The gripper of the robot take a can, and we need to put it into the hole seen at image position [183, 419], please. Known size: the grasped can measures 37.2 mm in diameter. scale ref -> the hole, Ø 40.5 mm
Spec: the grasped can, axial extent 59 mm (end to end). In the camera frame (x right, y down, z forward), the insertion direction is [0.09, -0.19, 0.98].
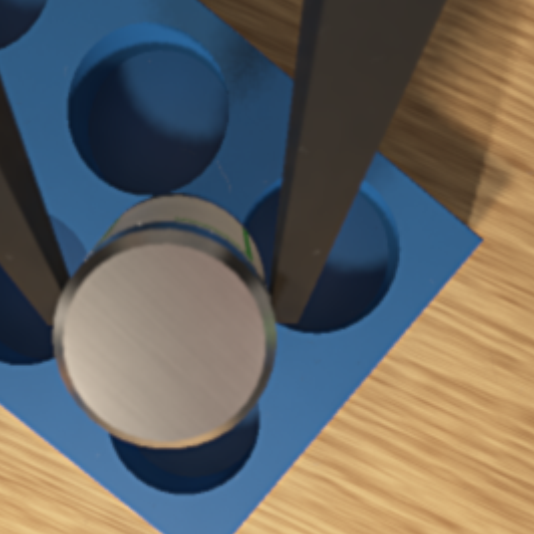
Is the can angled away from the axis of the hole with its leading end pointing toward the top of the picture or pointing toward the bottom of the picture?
Up
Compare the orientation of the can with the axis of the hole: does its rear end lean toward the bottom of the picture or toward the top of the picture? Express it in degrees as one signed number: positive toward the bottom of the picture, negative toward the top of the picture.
+12
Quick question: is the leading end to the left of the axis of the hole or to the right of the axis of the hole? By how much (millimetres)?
2 mm right
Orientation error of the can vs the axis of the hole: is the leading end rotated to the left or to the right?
Left
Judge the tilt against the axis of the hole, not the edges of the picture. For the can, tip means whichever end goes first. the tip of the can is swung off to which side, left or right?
left
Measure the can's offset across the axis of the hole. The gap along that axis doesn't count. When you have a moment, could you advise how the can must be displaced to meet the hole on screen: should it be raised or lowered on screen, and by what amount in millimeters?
Lowered, 36 mm
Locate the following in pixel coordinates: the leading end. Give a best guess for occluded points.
(178, 278)
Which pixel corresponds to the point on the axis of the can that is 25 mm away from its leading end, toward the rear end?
(173, 302)
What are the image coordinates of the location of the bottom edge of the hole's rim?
(183, 495)
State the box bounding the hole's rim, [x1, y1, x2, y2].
[107, 342, 260, 495]
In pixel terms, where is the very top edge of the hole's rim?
(182, 342)
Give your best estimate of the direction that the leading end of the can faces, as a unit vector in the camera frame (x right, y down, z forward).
[0.02, -0.40, 0.92]
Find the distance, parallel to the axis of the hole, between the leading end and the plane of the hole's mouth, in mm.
Hard to tell when looking along the axis: probably 15 to 40 mm. A look from the side would help.
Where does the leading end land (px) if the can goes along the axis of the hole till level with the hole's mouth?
(191, 280)
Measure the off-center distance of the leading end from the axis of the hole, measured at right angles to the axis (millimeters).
36
